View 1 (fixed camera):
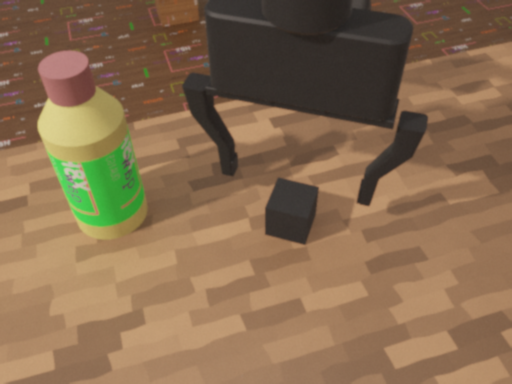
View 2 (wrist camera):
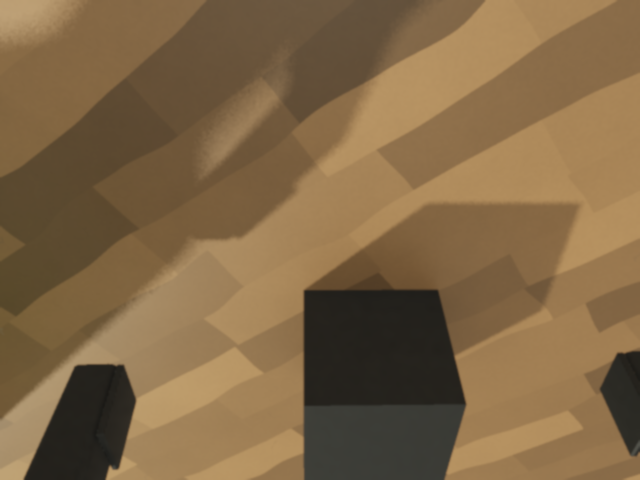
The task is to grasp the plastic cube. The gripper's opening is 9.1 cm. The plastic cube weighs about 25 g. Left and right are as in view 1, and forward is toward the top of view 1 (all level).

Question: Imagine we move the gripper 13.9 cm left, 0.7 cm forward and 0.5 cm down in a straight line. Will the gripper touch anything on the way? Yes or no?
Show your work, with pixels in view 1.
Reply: Path of the gripper's tip: [295, 184] to [108, 183]
Height above the table: 2.5 cm to 2.0 cm
After 3.0 cm, a finger hits the plastic cube at [317, 192].
Answer: Yes
